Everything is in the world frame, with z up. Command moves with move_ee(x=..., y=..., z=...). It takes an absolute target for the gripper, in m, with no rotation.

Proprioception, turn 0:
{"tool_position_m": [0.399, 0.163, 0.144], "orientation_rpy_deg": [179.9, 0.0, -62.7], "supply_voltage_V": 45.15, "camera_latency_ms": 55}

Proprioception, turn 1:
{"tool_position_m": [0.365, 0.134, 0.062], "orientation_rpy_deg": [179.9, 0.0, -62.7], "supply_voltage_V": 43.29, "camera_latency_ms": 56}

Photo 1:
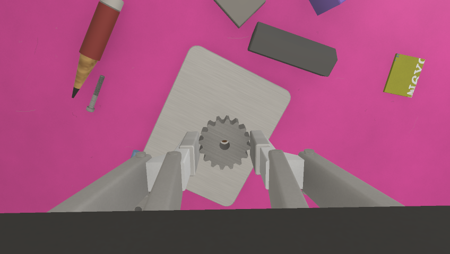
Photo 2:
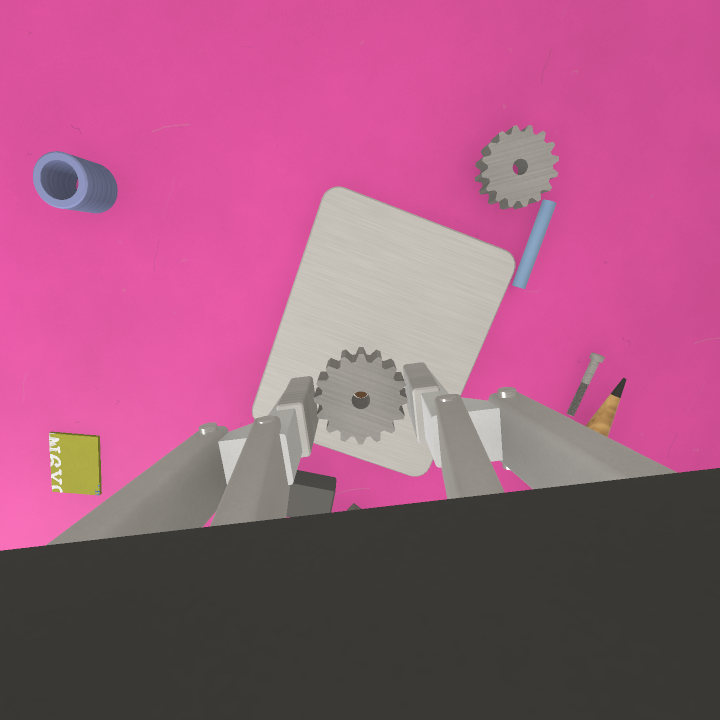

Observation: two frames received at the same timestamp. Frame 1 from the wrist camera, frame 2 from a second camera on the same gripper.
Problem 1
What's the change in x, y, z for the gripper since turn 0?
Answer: [-0.034, -0.029, -0.082]

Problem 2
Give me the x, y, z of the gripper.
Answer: [0.365, 0.134, 0.062]
